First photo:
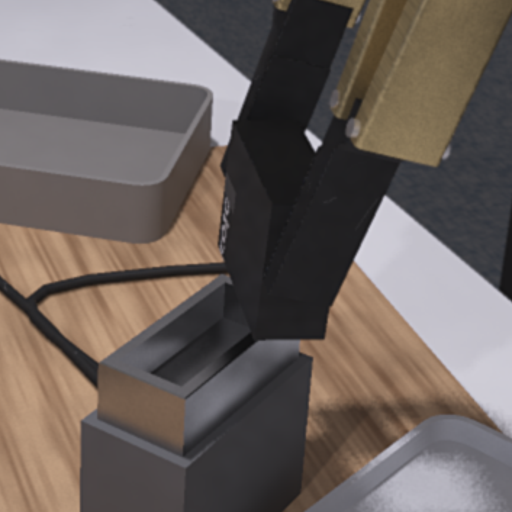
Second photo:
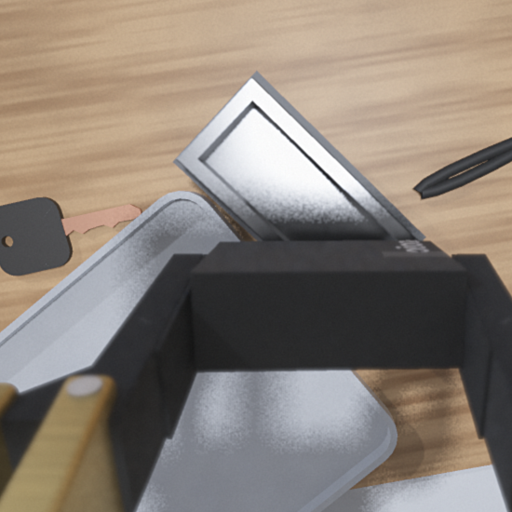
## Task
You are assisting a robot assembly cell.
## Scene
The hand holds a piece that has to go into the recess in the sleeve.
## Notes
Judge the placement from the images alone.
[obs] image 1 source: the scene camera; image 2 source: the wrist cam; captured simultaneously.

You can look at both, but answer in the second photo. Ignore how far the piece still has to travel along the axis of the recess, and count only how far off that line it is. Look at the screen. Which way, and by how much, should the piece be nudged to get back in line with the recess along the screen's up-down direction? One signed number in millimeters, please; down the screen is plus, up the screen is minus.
-19 mm

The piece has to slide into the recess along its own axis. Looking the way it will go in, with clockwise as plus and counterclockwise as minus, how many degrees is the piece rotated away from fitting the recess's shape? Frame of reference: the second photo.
-44°

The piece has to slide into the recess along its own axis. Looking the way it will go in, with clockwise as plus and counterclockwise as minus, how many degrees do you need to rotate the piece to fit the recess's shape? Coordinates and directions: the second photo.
+44°

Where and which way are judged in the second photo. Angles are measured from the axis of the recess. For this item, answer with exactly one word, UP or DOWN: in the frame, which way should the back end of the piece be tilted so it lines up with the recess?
UP

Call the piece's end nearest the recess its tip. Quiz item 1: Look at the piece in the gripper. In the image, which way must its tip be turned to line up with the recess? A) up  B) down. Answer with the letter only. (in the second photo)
B

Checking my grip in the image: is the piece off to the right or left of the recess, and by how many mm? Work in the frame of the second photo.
Right, 6 mm

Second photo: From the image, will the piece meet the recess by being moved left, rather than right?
Yes
